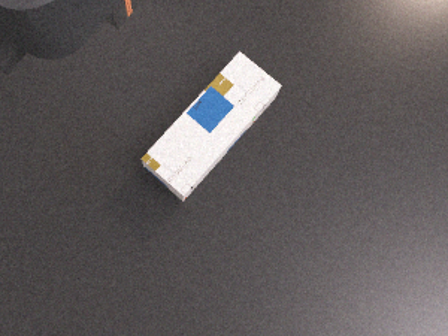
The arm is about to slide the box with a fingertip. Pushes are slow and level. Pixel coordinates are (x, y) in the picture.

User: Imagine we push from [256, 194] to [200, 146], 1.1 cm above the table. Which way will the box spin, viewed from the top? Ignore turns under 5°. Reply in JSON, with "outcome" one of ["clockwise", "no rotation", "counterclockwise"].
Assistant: {"outcome": "clockwise"}
